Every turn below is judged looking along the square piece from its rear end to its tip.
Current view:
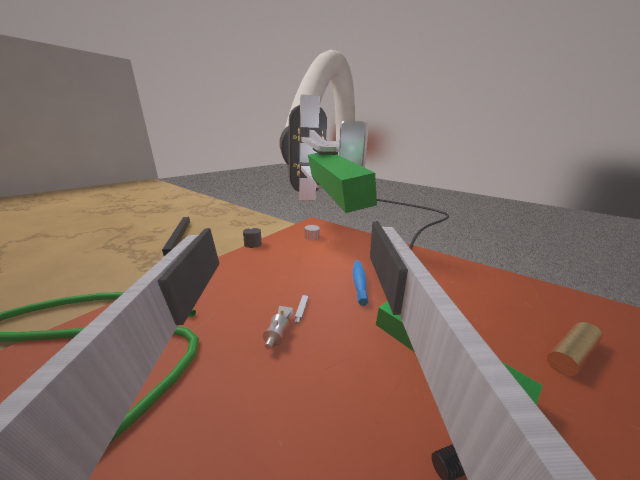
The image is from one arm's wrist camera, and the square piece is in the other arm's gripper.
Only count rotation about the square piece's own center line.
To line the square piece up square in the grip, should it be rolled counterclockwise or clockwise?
Counterclockwise
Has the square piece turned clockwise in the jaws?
Yes
